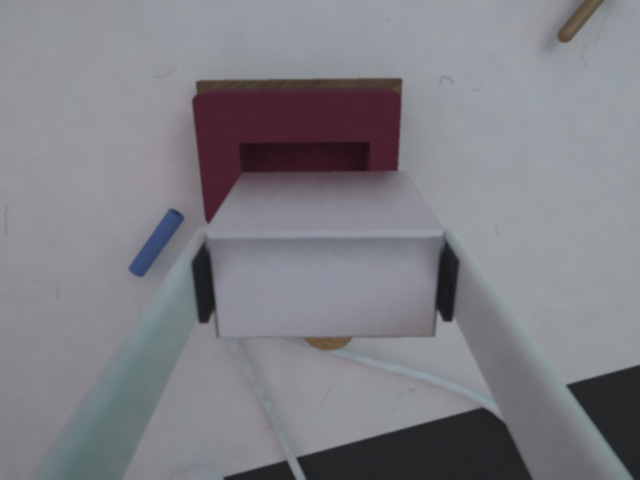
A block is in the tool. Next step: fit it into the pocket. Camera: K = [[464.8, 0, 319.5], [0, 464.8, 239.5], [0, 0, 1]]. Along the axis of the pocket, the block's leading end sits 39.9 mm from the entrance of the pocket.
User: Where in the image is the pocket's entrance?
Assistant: (305, 177)

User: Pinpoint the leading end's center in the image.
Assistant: (324, 211)

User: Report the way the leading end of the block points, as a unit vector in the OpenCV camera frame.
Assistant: [0.01, -0.38, 0.92]

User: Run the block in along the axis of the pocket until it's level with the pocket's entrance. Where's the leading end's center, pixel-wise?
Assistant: (324, 175)

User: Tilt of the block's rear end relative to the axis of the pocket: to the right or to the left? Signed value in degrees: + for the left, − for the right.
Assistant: 0.0

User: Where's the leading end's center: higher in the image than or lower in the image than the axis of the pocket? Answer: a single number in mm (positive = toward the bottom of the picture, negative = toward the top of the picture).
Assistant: -0.5
